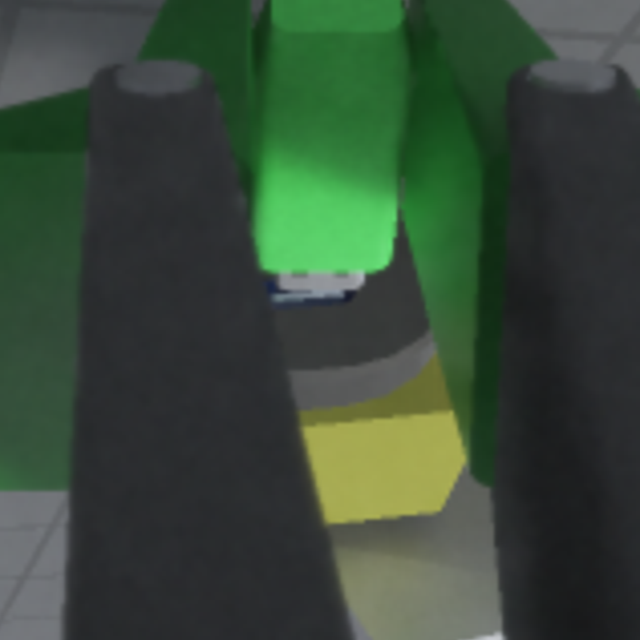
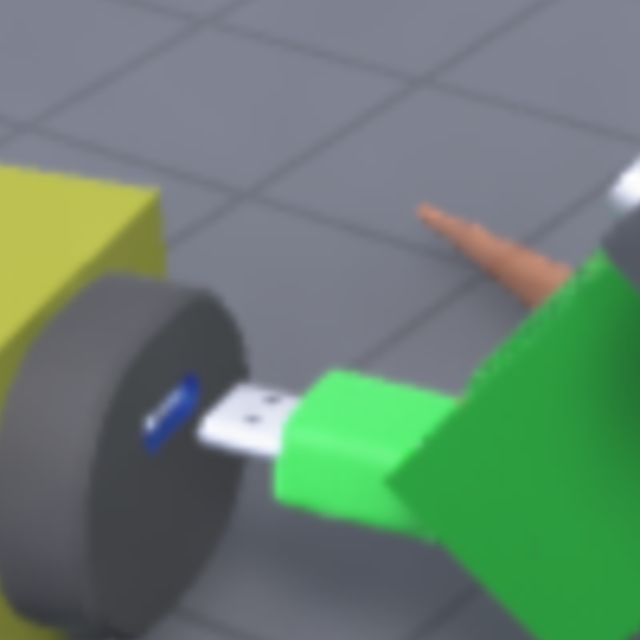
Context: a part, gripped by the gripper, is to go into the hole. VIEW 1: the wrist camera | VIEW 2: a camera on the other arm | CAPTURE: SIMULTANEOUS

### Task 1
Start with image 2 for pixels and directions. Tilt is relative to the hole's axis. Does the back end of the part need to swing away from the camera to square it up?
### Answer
No
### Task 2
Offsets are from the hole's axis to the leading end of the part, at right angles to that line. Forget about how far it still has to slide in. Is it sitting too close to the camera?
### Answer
Yes
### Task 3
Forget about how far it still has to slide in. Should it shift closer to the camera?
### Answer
No
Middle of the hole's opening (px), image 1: [308, 291]
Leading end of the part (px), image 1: [318, 279]
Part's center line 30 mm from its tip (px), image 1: [331, 79]
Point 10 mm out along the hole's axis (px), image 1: [318, 243]
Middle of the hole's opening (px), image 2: [171, 412]
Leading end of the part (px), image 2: [220, 414]
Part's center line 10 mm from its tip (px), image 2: [341, 444]
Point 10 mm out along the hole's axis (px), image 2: [287, 434]
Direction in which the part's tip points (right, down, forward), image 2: [-0.92, -0.18, 0.35]
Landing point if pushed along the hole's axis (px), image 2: [168, 404]
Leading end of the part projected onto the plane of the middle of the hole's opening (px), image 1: [314, 300]
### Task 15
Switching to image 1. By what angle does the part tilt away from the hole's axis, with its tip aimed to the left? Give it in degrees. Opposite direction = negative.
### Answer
-4
